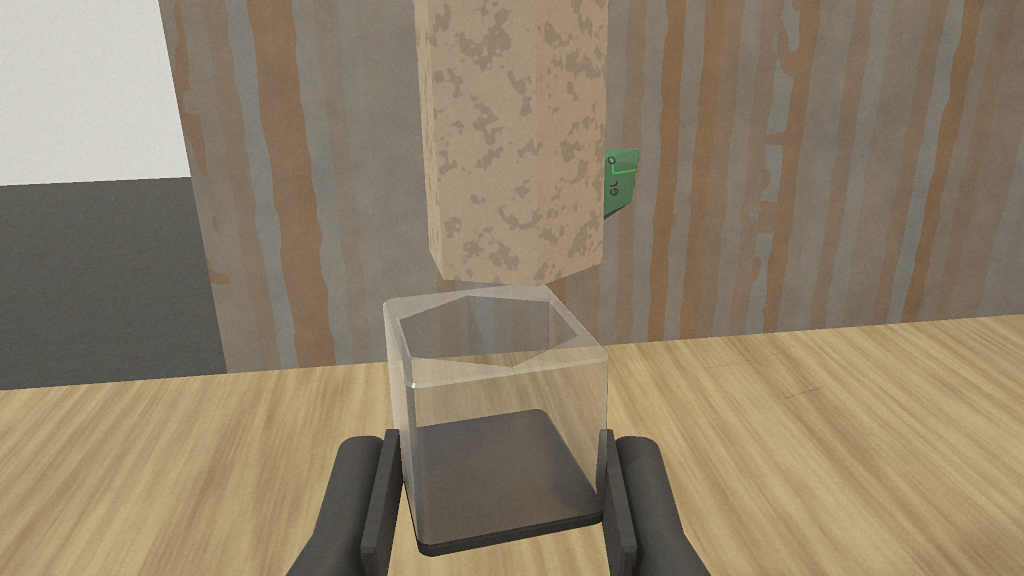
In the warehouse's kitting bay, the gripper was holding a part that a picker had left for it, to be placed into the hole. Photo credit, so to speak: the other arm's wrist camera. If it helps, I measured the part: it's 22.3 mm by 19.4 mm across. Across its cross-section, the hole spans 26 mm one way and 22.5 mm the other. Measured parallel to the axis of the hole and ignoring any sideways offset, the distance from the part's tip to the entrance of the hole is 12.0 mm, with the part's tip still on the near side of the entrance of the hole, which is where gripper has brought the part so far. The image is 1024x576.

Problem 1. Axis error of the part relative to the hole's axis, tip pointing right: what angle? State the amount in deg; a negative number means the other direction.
0

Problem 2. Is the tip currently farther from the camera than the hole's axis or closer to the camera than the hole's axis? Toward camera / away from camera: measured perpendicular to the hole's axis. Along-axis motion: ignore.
Closer

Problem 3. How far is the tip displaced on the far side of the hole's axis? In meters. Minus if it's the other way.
-0.006

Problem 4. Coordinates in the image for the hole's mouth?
(485, 325)

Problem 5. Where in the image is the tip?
(513, 256)

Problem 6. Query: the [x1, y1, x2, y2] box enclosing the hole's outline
[400, 293, 574, 364]

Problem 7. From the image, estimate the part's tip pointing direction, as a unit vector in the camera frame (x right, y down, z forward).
[0.02, 0.94, 0.35]

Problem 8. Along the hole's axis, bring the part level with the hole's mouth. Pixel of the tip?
(515, 343)

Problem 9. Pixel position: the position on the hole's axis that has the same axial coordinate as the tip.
(482, 242)
